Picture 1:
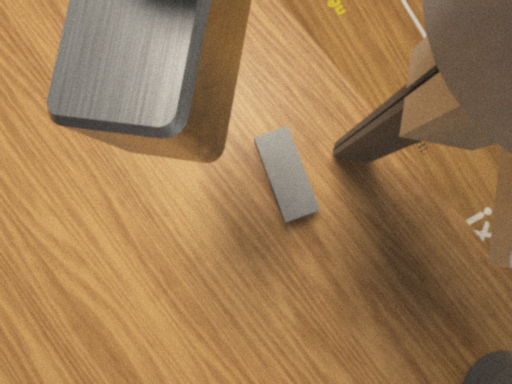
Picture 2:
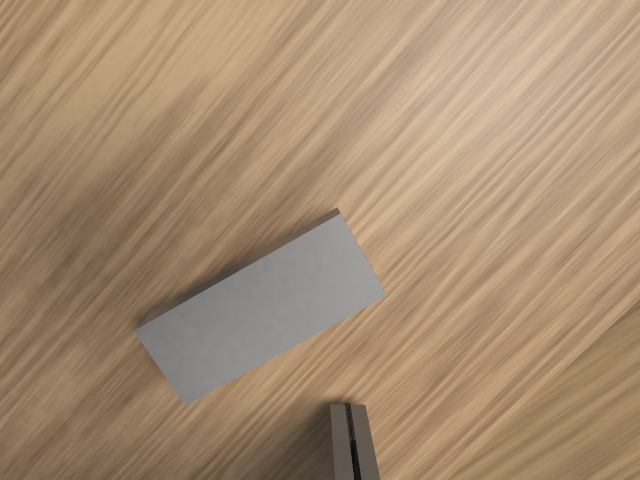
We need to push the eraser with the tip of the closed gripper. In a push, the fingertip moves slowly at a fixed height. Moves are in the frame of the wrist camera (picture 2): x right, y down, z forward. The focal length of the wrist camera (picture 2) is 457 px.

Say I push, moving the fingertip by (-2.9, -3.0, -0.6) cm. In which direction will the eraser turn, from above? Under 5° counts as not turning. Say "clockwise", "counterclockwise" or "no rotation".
clockwise
